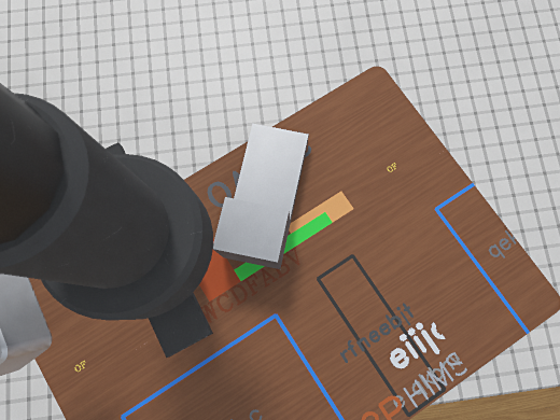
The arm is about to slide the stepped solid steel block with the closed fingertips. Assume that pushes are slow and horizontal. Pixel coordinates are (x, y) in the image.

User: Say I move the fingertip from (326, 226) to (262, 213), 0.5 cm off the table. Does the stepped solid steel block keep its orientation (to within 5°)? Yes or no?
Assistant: Yes
